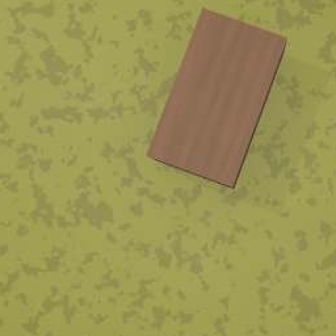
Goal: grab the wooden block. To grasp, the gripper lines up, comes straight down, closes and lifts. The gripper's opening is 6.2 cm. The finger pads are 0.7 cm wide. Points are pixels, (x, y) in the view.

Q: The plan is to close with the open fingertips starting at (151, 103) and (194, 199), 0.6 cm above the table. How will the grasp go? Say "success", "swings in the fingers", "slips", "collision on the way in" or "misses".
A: slips
